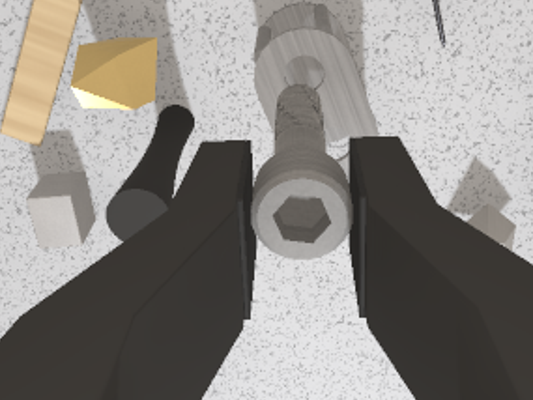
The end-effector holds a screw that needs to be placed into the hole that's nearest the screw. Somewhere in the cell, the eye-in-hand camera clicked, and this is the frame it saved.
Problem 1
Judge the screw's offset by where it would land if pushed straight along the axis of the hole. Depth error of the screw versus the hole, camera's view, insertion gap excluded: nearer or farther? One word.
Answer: nearer

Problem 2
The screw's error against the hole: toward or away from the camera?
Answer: Toward

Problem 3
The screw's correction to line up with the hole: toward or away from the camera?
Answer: Away

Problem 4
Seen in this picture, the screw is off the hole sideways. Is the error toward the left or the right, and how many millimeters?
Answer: Toward the left, 2 mm

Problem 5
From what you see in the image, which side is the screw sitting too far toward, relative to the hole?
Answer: The left
